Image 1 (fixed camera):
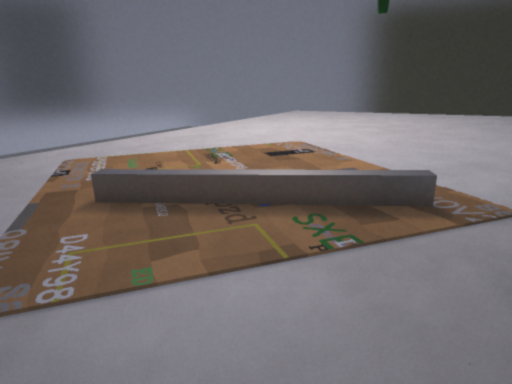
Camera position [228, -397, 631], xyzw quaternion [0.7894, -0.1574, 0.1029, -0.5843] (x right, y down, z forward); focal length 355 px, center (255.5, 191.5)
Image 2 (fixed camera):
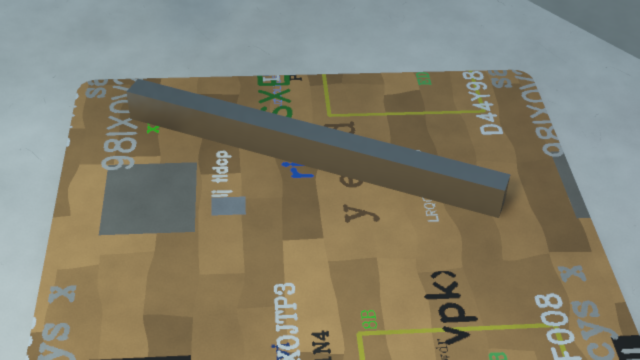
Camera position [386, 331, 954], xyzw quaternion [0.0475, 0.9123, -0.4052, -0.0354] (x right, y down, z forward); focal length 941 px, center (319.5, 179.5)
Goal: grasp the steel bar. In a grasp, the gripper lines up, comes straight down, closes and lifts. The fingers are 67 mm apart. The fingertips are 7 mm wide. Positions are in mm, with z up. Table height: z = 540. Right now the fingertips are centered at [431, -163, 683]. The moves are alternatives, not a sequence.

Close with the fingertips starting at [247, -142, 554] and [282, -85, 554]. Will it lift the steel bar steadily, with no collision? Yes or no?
No

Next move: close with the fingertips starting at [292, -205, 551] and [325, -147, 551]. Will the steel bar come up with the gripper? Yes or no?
No

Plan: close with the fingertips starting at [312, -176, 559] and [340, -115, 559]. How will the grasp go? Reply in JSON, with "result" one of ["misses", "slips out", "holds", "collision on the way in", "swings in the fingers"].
{"result": "holds"}

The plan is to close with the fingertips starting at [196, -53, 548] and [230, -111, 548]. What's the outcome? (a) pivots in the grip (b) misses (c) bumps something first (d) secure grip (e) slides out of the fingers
e

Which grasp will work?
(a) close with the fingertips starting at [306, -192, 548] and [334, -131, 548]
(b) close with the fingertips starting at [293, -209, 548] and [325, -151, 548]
(a)

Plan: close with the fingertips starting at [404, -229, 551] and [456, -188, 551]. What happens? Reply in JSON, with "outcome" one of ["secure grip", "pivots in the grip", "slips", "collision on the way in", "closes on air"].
{"outcome": "pivots in the grip"}

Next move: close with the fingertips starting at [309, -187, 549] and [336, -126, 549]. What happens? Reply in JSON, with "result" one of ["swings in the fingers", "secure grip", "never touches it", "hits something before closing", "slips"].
{"result": "secure grip"}

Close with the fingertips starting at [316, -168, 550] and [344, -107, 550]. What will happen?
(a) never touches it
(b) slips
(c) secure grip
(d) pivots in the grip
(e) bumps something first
c

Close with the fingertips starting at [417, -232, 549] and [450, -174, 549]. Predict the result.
It swings in the fingers, since they grip too far from its center of mass.
